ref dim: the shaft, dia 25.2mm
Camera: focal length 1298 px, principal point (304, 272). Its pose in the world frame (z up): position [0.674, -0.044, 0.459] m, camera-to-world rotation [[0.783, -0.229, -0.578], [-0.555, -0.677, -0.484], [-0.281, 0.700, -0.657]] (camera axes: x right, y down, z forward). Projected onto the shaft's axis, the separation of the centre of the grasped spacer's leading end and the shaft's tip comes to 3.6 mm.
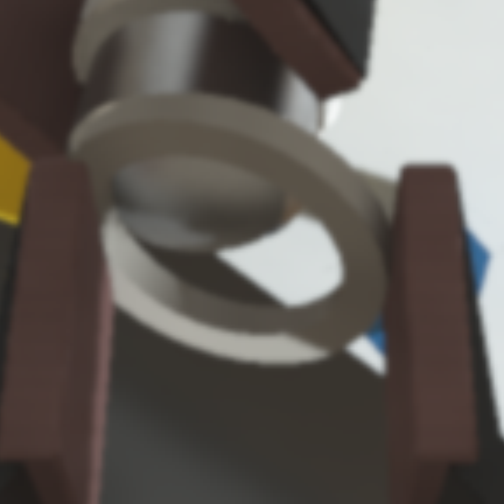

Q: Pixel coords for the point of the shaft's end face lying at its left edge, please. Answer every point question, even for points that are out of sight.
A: (82, 172)
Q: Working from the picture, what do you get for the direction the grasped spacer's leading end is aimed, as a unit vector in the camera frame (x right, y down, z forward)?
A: [0.28, -0.73, 0.62]
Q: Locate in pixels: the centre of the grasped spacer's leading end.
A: (230, 222)
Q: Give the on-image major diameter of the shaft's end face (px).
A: 206 px
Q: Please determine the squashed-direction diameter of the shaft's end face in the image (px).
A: 122 px
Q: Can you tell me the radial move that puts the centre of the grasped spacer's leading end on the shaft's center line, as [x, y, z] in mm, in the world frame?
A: [-4.5, 2.9, 0.9]
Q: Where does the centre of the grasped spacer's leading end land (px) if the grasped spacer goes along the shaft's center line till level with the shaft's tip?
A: (235, 194)
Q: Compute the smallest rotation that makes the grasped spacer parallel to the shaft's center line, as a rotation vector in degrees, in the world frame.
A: [11, 4, 0]
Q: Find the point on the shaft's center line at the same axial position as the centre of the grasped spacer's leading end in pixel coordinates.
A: (178, 220)
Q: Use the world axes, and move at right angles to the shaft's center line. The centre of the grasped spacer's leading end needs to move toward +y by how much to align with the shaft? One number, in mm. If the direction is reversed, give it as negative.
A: 2.9
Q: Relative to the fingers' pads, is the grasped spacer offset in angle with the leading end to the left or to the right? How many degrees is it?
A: Right, 17 deg
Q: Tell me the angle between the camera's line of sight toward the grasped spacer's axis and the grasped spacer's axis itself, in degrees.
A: 51 deg
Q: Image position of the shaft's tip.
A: (184, 192)
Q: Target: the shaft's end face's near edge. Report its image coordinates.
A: (194, 127)
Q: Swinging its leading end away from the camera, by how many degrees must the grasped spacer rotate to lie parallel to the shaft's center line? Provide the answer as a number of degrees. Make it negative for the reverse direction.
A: -4
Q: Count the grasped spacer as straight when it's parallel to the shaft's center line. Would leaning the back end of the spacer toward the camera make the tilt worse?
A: Yes
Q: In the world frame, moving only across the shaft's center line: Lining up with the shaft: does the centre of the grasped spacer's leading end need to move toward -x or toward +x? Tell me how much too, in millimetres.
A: -x, 4.5 mm
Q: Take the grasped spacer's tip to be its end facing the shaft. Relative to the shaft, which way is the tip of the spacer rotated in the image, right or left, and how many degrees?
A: Right, 11 degrees
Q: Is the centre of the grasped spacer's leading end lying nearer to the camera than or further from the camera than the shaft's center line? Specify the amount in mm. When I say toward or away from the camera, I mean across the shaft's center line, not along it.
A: Nearer, 1.3 mm
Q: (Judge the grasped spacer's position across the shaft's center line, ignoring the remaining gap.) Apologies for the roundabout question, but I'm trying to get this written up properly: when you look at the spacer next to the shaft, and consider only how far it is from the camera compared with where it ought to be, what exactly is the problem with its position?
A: It's too close to the camera
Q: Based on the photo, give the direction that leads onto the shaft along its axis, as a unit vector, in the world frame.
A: [-0.05, 0.22, -0.97]
